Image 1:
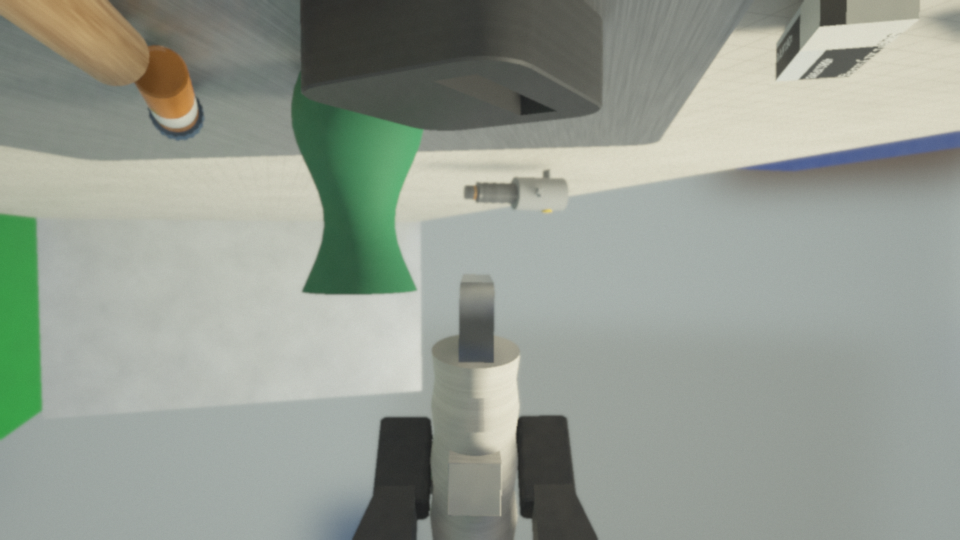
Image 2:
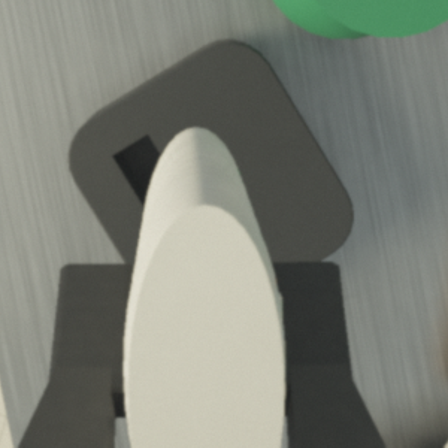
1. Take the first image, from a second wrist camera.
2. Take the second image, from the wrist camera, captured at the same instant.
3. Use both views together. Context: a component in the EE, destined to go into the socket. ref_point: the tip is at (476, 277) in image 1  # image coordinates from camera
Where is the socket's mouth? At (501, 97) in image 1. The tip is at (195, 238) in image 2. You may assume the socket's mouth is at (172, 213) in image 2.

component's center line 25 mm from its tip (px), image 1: (474, 404)
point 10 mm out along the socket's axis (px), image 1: (501, 151)
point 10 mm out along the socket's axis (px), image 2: (170, 224)
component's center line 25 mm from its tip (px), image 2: (198, 282)
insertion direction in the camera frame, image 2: [-0.01, -0.05, 1.00]
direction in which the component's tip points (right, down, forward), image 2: [-0.03, -0.04, 1.00]
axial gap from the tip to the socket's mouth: 33.9 mm
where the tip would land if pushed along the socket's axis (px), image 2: (195, 196)
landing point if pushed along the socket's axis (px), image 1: (476, 101)
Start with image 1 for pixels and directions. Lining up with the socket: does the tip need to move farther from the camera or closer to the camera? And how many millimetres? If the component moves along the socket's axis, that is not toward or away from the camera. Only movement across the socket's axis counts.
3.2 mm closer
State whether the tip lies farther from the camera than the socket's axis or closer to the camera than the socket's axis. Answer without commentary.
farther
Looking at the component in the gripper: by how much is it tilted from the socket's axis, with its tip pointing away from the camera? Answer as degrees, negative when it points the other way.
0
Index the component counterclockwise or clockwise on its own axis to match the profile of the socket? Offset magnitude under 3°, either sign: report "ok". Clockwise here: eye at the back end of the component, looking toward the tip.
counterclockwise
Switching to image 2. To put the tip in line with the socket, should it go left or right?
left
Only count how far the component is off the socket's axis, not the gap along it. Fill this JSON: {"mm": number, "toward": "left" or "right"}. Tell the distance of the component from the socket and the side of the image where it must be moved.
{"mm": 4.8, "toward": "left"}
